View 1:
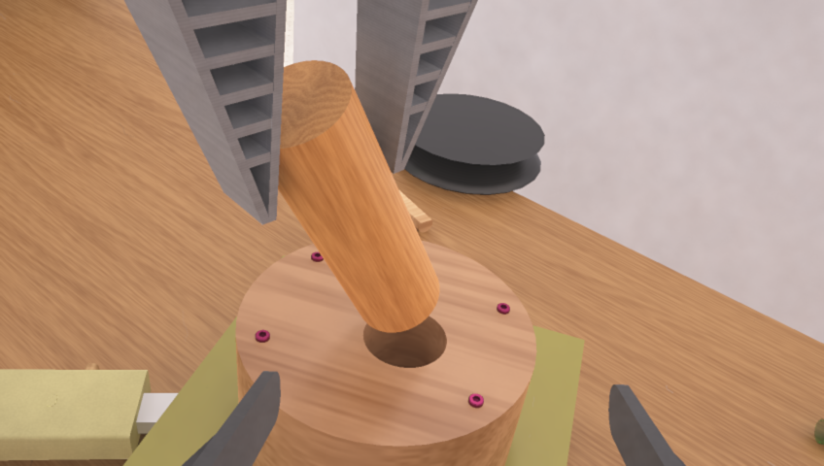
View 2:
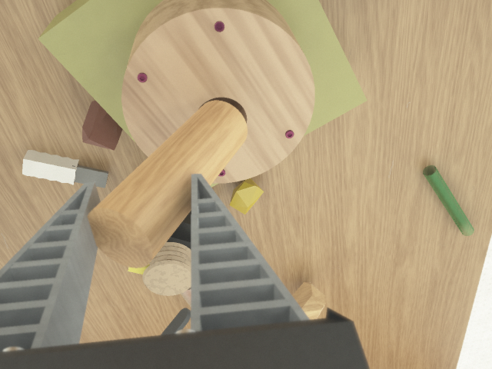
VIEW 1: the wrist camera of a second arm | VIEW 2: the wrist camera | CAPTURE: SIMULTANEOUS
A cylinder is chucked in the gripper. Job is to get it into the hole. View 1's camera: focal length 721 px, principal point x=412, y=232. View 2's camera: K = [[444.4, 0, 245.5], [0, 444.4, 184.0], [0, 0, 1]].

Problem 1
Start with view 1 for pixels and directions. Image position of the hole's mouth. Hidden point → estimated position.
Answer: x=405, y=336
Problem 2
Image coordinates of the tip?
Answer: x=398, y=294
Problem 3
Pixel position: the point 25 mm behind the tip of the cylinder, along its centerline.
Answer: x=373, y=248
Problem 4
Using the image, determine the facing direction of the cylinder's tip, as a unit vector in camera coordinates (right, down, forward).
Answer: [0.25, 0.56, 0.79]
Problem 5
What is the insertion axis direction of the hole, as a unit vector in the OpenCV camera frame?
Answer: [-0.11, 0.81, 0.58]
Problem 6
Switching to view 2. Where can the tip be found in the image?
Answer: x=222, y=125
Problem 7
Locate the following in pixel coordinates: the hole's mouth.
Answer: x=221, y=121
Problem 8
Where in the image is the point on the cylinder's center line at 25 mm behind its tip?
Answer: x=197, y=153
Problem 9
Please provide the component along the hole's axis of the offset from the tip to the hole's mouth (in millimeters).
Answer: 13.6
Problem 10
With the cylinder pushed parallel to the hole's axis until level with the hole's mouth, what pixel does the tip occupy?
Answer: x=220, y=111
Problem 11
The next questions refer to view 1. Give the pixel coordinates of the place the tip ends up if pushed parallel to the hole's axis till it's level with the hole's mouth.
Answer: x=393, y=327
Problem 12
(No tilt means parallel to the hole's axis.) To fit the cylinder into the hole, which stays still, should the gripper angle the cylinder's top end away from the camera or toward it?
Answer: Angle the top end 21 degrees away from the camera.
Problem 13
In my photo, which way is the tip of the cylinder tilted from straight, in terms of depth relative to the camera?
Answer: Away from the camera
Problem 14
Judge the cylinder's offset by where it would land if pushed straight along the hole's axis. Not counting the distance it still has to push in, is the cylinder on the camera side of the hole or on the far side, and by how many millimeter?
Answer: On the far side, 3.3 mm.
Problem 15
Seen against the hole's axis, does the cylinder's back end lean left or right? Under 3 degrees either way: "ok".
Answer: left
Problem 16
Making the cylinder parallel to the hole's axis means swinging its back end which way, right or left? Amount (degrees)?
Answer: 19 degrees right
